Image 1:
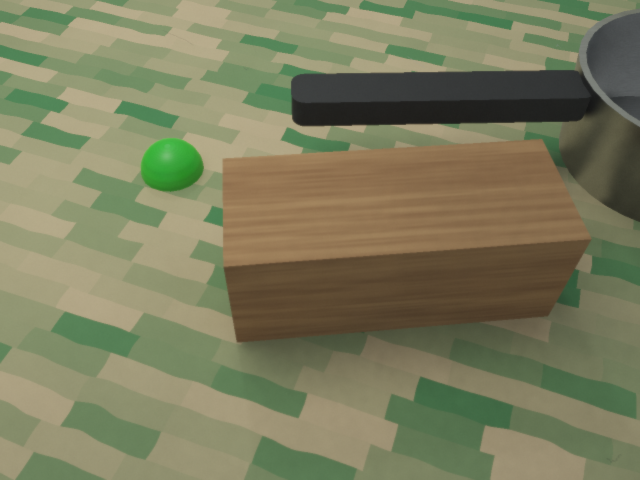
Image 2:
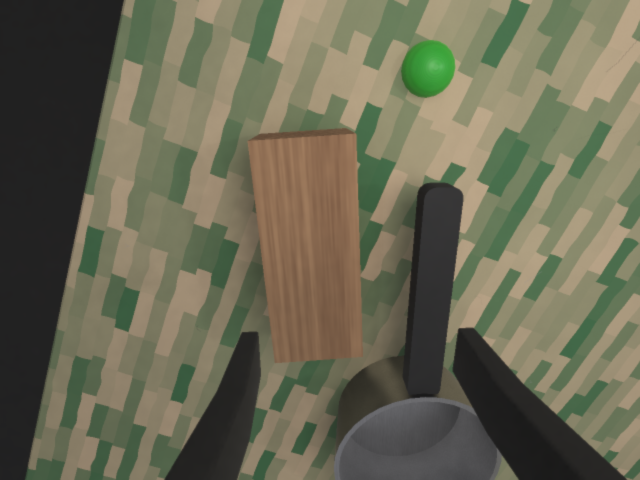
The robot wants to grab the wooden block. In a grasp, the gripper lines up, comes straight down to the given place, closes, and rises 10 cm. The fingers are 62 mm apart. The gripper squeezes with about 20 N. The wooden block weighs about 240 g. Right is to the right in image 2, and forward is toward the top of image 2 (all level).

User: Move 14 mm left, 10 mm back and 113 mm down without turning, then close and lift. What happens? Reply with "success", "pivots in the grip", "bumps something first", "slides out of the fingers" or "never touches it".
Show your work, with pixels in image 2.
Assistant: Open fingertips: (259, 253) and (362, 251)
Their height above the table: 40 mm
Way in: clear.
The fingers overlap it by 14 mm from their tips.
Width at the pads: 56 mm
Once gripped, the pads press on it head-on.
Weight: about 240 g
Center of mass: (310, 244), 1 mm horizontally from the middle of where it's gripped
The pads can hold that.
Answer: success

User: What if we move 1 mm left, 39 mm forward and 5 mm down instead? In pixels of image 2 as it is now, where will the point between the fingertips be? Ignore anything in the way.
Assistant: (355, 231)

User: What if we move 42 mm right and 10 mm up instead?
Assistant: (503, 370)

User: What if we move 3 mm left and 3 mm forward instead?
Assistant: (347, 344)

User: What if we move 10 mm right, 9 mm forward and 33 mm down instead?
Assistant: (373, 280)

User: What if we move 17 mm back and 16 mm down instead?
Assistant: (351, 363)

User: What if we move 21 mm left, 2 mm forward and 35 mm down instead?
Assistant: (293, 296)

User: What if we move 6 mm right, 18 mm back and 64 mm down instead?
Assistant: (353, 303)

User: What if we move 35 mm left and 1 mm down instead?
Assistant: (246, 352)
